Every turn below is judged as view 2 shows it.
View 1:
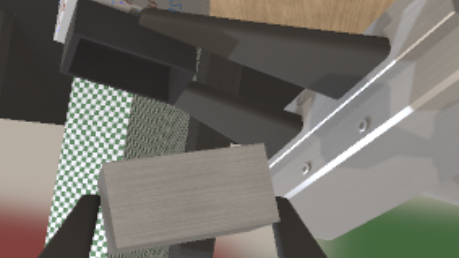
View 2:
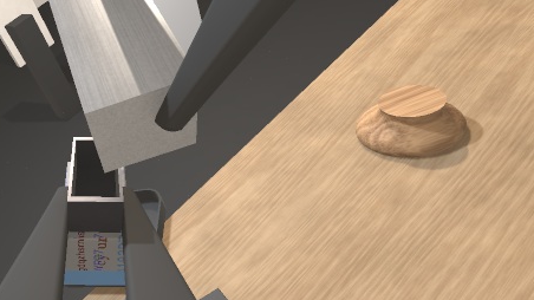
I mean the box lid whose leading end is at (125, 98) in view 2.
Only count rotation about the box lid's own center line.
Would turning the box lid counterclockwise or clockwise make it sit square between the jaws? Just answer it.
counterclockwise
